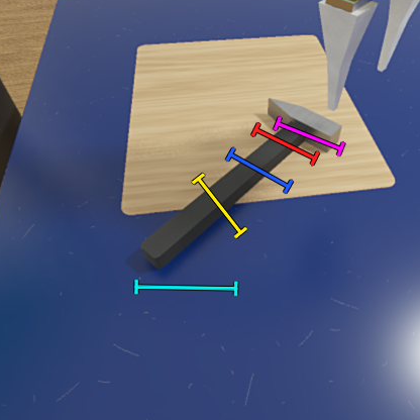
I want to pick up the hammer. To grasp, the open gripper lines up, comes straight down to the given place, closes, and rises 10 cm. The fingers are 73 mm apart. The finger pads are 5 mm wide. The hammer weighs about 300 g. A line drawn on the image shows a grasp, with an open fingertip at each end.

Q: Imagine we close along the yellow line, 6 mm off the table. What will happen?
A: It swings in the fingers, since they grip too far from its center of mass.
